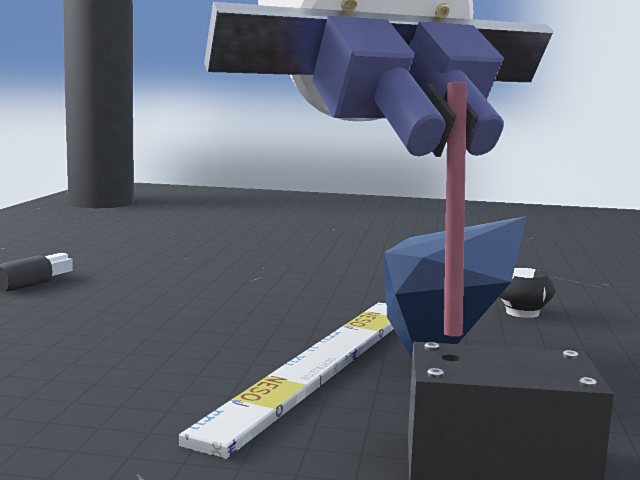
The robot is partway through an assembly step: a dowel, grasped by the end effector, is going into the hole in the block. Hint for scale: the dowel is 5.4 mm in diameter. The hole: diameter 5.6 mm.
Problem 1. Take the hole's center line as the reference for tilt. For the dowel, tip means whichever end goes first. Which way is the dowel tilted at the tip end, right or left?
Right
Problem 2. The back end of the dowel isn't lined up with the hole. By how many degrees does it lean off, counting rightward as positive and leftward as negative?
-2.8°
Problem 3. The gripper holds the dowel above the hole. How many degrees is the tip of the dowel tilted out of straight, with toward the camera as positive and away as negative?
+6.0°
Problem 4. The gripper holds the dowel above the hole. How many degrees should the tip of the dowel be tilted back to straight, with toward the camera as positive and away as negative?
-6.0°
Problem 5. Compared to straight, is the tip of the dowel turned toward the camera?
Yes
